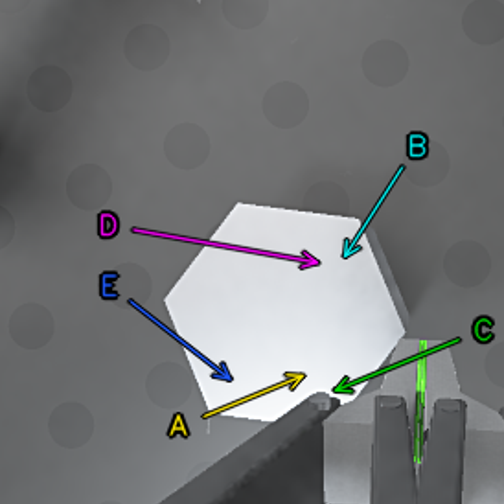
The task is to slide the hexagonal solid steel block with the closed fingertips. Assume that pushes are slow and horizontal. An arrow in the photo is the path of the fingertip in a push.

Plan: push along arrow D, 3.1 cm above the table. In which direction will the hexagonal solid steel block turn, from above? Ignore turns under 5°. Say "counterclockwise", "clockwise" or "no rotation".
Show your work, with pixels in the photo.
The push goes from (133, 229) to (317, 262).
In the photo, it goes mostly right.
The center of mass is at (302, 309). Projected to the push's height, it's at (292, 313).
The push's line passes above the center of mass.
Pushing right, above the center of mass, turns it clockwise.
Answer: clockwise
